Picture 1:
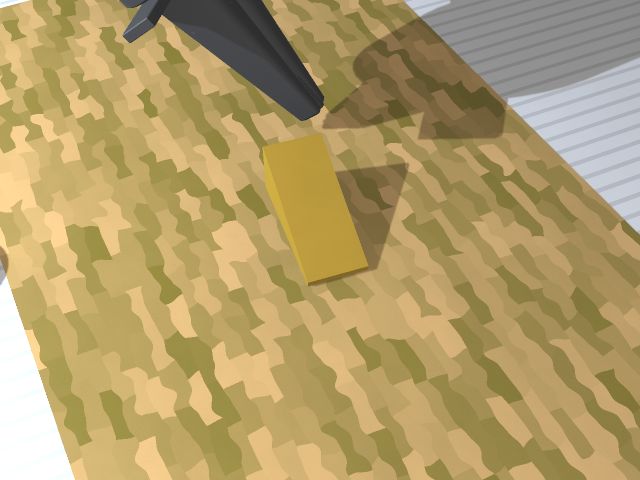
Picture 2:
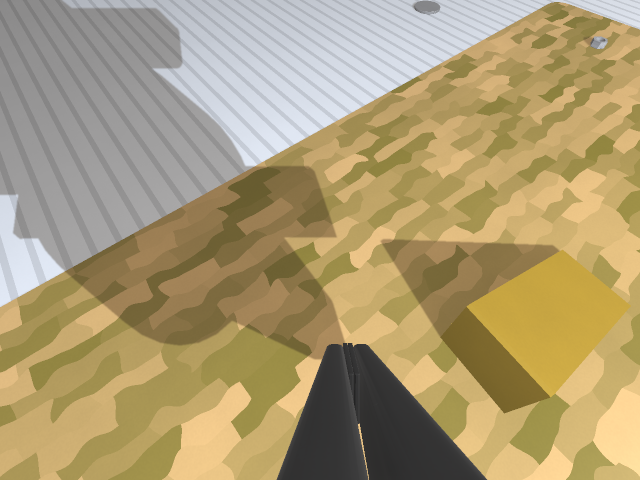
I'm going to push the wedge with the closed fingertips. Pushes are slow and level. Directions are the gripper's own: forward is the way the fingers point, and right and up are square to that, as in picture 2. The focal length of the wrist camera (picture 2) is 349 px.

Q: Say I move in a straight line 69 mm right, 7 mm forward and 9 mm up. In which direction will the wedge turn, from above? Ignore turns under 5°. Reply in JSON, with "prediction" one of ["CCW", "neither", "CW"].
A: {"prediction": "neither"}
